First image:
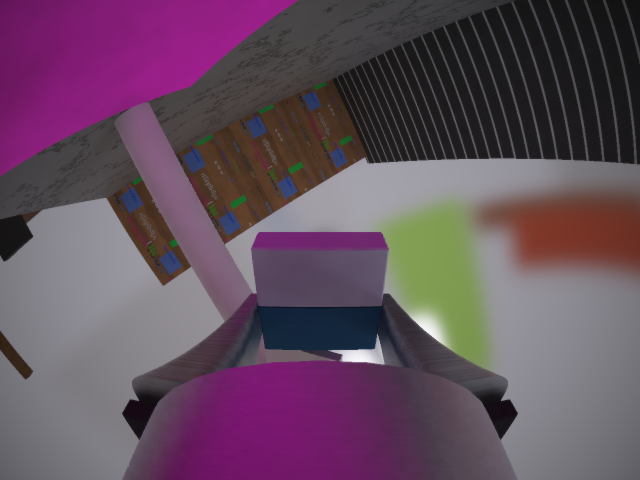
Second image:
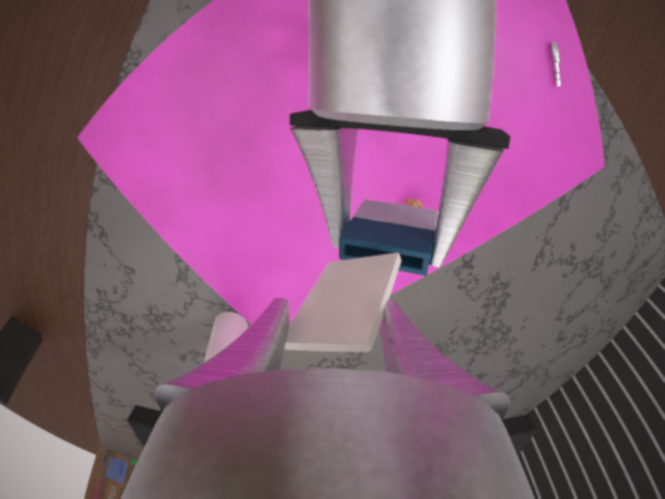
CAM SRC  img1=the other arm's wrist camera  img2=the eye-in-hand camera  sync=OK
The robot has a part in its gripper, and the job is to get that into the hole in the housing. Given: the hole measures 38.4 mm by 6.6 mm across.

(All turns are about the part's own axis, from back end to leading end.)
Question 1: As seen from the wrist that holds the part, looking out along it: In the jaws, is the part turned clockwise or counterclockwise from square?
Counterclockwise

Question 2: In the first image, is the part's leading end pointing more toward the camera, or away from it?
Toward
